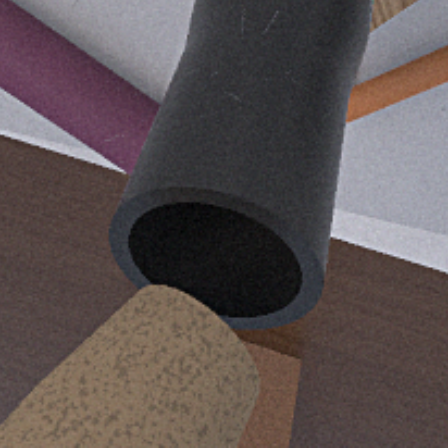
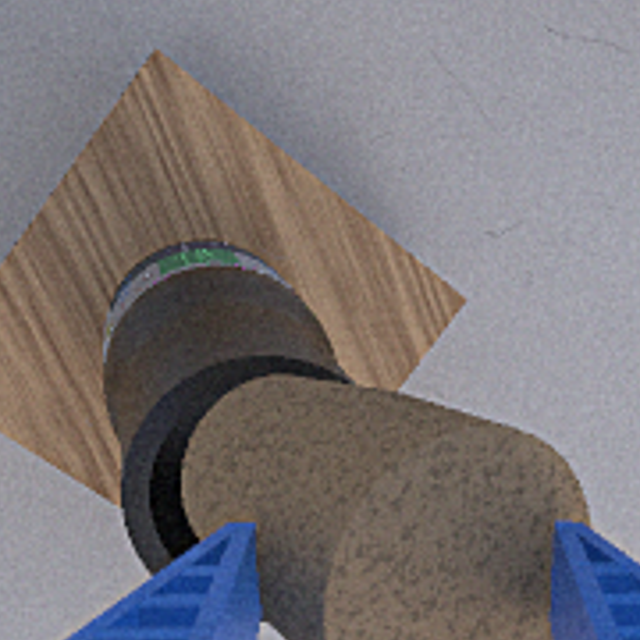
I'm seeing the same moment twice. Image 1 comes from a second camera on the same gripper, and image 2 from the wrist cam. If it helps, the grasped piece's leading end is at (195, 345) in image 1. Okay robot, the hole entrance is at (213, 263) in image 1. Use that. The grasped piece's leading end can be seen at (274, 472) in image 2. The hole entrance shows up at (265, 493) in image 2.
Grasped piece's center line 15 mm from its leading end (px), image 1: (131, 435)
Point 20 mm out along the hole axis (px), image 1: (177, 391)
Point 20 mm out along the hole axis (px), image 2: (285, 546)
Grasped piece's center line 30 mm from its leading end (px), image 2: (414, 553)
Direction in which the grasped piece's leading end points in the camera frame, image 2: [-0.56, -0.29, 0.78]
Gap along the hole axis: 10.3 mm
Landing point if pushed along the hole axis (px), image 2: (264, 449)
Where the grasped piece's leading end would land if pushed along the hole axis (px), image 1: (211, 283)

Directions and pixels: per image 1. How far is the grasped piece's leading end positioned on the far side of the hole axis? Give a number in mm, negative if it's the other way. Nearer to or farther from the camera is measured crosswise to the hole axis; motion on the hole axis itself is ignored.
5.6

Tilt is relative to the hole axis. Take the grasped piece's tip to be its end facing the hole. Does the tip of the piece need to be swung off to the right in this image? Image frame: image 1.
No.

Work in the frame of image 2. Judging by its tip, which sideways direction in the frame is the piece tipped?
Left

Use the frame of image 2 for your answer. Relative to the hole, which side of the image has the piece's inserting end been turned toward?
Left
